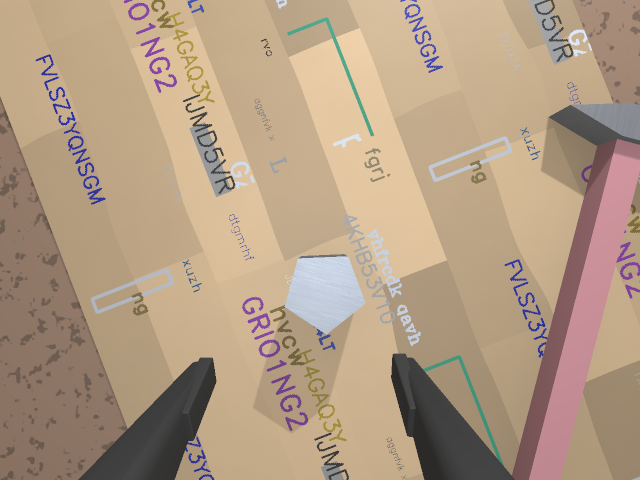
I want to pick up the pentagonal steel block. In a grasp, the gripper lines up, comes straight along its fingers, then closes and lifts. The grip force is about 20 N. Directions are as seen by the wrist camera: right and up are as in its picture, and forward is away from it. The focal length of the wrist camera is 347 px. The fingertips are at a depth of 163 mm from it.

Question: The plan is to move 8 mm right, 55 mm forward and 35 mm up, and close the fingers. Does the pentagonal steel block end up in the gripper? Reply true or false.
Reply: true

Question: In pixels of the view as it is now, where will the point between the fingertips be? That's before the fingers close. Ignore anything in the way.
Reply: (320, 279)

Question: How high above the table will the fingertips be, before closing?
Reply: 22 mm

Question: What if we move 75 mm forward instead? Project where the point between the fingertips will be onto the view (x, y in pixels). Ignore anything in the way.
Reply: (308, 327)

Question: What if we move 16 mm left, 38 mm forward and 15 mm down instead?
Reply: (278, 370)
